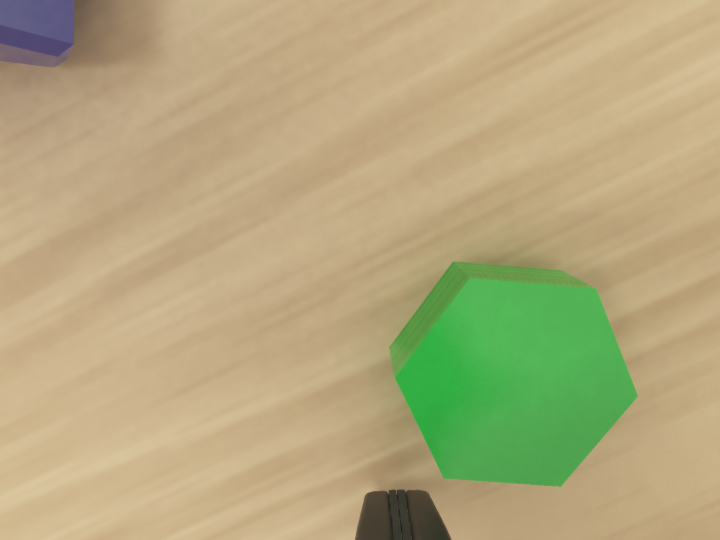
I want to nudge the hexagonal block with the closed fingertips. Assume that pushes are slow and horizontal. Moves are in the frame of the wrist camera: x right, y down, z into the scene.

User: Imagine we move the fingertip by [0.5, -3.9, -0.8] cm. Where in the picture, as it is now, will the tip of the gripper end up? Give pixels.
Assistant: [416, 372]

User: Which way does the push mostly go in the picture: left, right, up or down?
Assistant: up

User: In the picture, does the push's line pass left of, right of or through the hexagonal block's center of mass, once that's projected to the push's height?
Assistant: Left of it

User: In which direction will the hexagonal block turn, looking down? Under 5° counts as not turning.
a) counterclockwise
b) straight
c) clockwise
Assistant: c
